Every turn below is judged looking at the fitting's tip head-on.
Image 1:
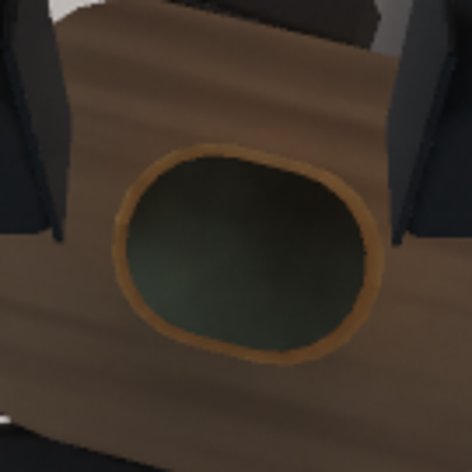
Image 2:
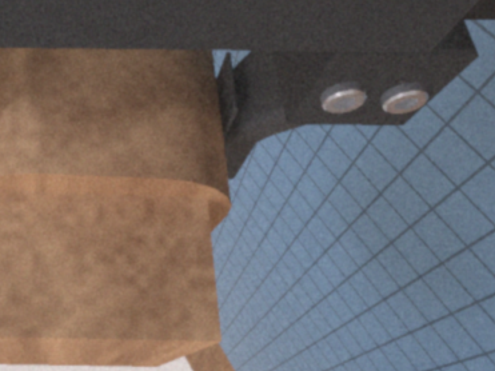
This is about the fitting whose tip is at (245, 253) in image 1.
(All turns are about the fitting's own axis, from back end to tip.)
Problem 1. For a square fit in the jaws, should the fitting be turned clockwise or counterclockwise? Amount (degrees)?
4° clockwise
